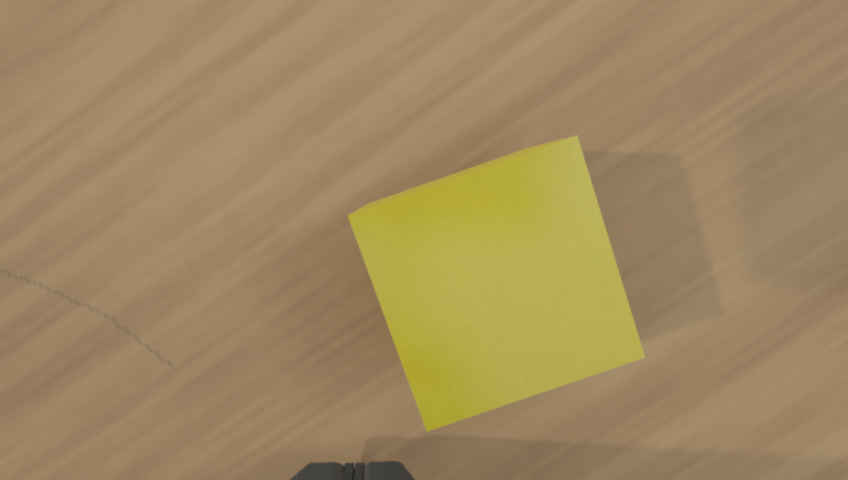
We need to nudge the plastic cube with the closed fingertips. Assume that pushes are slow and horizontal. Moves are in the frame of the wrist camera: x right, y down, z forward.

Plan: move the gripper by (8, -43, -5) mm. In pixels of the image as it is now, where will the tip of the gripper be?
(405, 214)

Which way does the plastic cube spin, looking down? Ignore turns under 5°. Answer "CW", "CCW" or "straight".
CW
